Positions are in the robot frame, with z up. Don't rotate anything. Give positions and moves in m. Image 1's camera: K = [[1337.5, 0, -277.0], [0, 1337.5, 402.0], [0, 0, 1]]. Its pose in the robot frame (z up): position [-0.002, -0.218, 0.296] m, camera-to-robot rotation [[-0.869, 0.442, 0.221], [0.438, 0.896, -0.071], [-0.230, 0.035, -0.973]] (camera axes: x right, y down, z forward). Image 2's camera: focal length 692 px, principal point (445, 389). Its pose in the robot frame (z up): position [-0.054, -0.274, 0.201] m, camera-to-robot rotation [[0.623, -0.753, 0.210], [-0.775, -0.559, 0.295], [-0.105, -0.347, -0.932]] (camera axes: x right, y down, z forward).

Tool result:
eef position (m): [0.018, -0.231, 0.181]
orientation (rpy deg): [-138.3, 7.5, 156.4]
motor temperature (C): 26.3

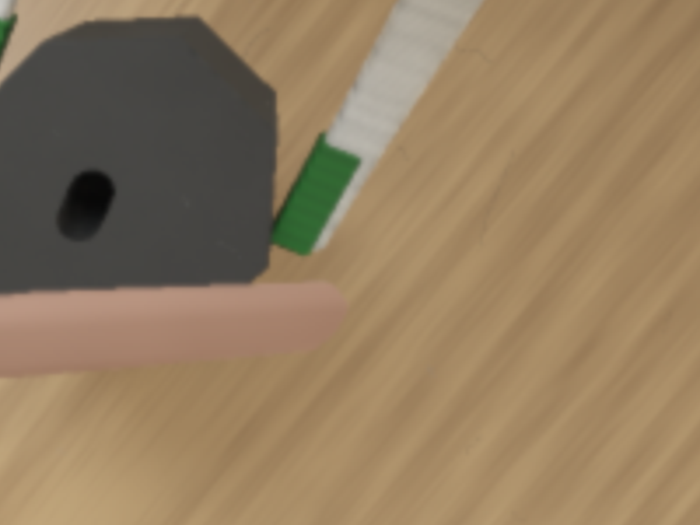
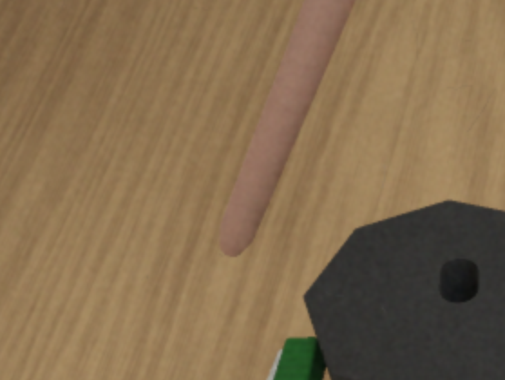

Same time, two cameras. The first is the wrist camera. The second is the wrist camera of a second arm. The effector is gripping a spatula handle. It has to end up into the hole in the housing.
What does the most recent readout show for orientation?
[-138.3, 7.5, 156.4]
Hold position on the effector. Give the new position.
[0.018, -0.231, 0.181]
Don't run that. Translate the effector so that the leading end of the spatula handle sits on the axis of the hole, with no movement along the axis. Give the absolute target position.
[0.040, -0.256, 0.180]
